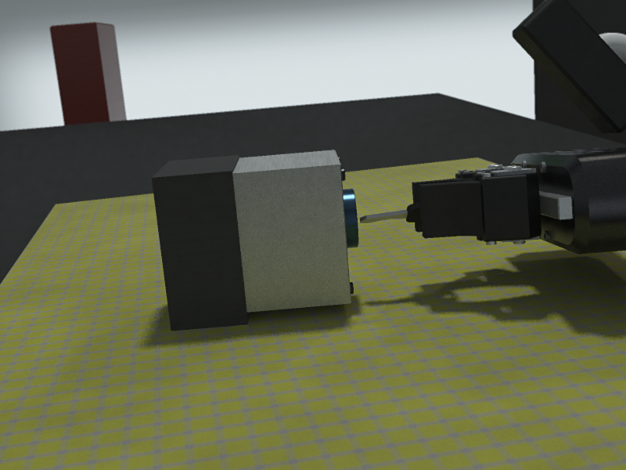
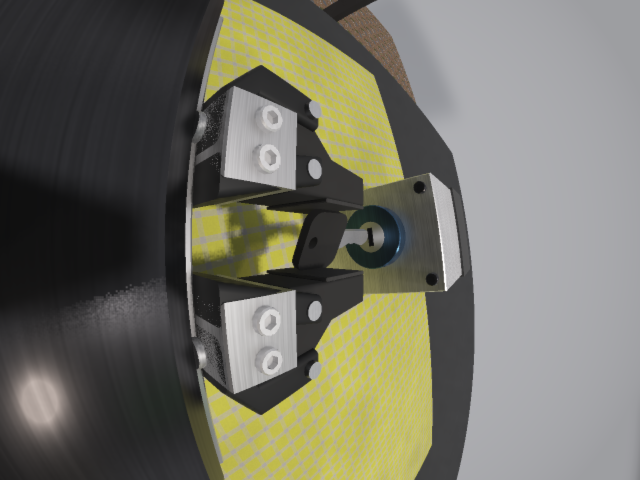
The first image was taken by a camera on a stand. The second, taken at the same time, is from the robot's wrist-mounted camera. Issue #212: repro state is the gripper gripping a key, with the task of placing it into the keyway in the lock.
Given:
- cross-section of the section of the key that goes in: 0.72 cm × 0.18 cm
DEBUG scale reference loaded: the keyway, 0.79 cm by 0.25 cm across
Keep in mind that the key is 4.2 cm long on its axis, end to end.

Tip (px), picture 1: [359, 220]
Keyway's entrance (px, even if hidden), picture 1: [355, 217]
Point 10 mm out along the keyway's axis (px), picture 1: [376, 216]
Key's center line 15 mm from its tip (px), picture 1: [391, 216]
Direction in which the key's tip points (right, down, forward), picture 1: [-0.99, 0.14, -0.01]
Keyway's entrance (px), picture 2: [370, 237]
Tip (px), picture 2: [365, 237]
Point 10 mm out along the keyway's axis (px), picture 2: [358, 237]
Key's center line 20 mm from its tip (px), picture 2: [341, 239]
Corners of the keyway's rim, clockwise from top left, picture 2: [366, 228], [371, 227], [374, 245], [369, 246]
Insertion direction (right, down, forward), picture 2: [0.63, -0.02, 0.77]
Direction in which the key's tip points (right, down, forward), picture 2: [0.59, -0.04, 0.81]
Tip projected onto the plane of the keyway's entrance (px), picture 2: [367, 237]
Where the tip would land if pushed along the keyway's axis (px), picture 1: [355, 220]
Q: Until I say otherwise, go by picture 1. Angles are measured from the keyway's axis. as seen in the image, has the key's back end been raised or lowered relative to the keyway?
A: it's been raised.
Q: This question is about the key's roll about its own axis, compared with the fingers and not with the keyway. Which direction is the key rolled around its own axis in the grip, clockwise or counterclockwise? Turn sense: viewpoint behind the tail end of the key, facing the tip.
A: Clockwise
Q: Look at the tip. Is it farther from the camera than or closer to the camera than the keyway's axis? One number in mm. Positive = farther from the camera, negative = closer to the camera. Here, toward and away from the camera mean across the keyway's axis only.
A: +0.4
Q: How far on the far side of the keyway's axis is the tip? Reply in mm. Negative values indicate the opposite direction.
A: +0.4
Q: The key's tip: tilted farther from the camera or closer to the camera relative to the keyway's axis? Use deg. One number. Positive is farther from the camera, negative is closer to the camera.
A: -1
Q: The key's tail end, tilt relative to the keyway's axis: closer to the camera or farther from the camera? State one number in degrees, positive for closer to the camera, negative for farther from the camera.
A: -1
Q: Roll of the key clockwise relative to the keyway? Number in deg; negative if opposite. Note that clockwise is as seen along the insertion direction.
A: +32
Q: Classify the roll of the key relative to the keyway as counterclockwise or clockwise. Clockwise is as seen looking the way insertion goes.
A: Clockwise
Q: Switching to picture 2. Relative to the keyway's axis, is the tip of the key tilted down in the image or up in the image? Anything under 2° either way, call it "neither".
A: neither
